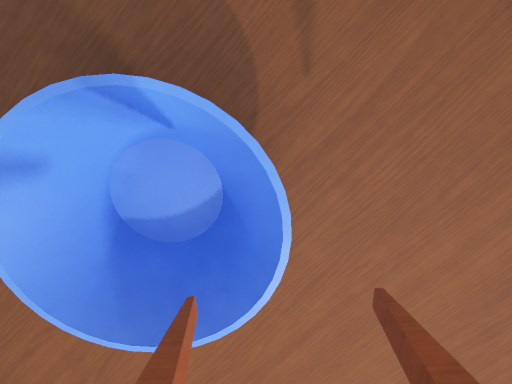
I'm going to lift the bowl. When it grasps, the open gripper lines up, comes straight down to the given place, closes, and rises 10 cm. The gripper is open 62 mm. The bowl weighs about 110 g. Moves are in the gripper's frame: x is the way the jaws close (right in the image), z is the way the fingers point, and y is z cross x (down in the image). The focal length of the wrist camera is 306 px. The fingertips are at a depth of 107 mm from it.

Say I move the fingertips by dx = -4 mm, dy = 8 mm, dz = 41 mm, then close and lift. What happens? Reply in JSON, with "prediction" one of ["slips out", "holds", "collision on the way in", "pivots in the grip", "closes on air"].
{"prediction": "pivots in the grip"}

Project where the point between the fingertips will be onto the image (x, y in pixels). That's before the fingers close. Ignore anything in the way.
[266, 254]

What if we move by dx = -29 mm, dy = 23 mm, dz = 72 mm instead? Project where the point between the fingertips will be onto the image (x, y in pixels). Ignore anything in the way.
[221, 248]

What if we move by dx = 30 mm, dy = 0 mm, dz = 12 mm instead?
[358, 274]

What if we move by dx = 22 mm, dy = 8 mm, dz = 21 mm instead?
[331, 278]

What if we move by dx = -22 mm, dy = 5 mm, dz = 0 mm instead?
[223, 314]

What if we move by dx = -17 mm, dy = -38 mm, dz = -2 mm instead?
[228, 206]

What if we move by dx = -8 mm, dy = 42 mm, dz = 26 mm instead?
[262, 333]

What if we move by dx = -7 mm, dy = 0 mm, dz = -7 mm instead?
[266, 315]

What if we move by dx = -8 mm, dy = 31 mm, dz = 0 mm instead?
[265, 365]
